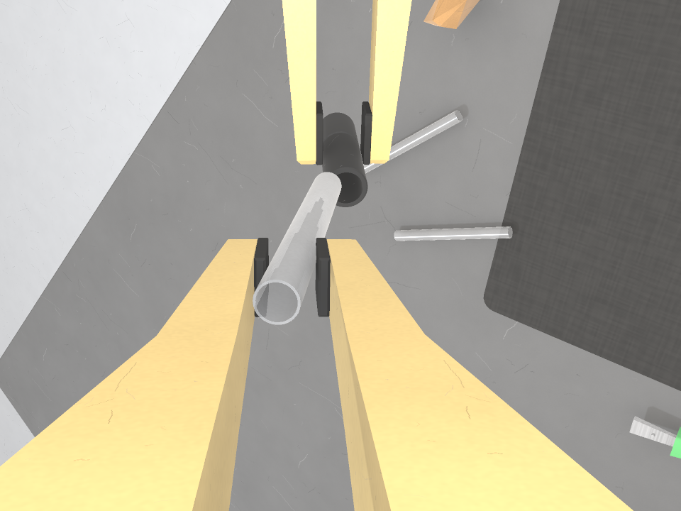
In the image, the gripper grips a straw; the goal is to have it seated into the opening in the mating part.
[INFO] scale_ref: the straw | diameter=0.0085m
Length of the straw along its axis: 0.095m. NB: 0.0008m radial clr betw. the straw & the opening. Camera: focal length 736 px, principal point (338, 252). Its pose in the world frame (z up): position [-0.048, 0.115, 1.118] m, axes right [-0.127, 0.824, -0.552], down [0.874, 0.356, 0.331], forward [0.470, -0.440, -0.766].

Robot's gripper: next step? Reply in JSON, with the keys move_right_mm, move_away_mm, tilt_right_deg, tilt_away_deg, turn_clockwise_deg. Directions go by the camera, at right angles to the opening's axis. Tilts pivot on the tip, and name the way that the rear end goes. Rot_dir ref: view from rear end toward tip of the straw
{"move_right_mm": 5.5, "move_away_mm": 2.8, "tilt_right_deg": 6, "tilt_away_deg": 12, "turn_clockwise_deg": 0}

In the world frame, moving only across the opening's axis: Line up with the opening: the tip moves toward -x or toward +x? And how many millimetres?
1.4 mm +x

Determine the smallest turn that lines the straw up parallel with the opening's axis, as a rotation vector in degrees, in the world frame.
[-9, 8, -6]

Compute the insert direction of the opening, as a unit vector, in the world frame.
[0.00, -0.60, -0.80]

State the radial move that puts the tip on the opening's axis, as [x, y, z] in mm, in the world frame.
[1.4, 4.8, -3.6]
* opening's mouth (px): (346, 188)
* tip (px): (327, 185)
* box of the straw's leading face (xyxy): [313, 172, 341, 199]
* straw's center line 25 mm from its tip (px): (318, 206)
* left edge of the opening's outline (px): (329, 190)
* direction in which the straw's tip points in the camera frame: [0.08, -0.30, 0.95]
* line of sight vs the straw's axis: 13°
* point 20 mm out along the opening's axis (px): (350, 216)
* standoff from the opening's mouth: 3.0 mm
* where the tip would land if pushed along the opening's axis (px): (326, 182)
